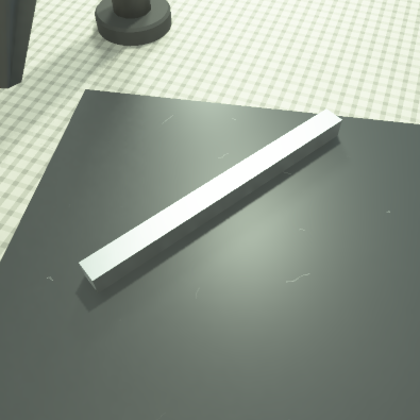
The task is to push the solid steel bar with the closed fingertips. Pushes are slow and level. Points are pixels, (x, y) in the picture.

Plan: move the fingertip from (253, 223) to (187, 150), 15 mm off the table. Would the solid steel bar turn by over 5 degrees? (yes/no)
yes
